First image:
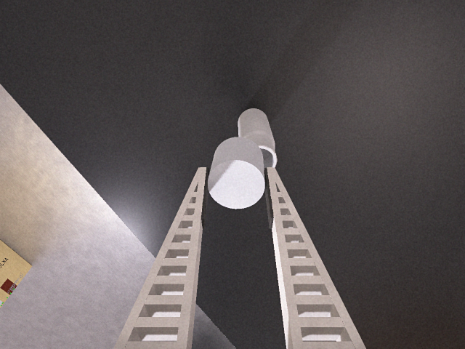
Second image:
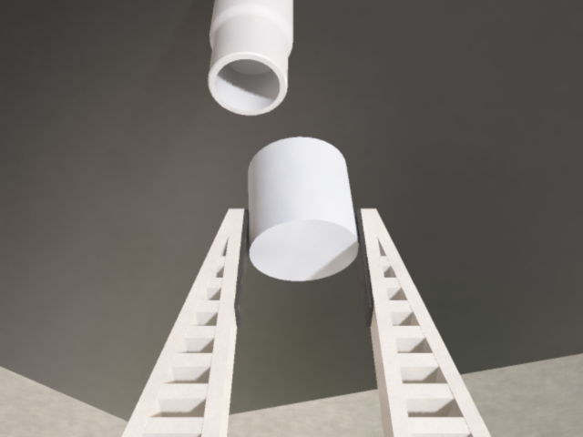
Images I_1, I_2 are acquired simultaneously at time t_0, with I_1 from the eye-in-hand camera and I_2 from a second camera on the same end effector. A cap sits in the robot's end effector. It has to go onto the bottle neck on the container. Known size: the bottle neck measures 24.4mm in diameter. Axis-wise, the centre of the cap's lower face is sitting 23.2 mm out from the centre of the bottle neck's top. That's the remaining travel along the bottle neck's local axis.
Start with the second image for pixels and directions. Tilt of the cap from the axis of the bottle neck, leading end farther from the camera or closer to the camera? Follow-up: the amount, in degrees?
0 deg
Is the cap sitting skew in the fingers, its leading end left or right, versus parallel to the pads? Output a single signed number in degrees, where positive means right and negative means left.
-3
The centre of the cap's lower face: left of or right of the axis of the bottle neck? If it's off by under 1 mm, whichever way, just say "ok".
Right
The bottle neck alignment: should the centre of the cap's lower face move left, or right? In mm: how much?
16 mm left
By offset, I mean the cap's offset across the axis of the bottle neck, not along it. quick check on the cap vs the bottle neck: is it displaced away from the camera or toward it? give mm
away from the camera, 13 mm
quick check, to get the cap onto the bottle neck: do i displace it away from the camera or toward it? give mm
toward the camera, 13 mm
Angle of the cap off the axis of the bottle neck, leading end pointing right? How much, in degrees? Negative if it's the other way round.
-4
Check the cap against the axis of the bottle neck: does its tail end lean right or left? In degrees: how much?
4 deg right
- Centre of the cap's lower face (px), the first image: x=238, y=159
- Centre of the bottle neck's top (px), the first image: x=259, y=161
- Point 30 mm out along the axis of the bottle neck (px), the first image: x=263, y=184
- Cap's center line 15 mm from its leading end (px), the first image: x=237, y=171
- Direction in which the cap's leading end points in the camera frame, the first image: [0.06, -0.50, 0.86]
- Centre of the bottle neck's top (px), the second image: x=247, y=86
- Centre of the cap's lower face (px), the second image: x=297, y=171
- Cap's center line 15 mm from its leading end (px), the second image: x=300, y=210
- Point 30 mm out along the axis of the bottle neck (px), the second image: x=242, y=156
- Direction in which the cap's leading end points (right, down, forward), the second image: [-0.06, -0.80, 0.60]
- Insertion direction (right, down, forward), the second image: [0.00, -0.80, 0.61]
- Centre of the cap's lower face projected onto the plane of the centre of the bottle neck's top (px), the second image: x=297, y=119
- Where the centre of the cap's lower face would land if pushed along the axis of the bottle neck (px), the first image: x=237, y=143
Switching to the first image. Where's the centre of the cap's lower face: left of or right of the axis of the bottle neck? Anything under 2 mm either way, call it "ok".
Left
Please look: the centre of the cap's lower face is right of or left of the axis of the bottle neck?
Left
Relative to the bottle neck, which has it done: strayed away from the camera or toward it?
toward
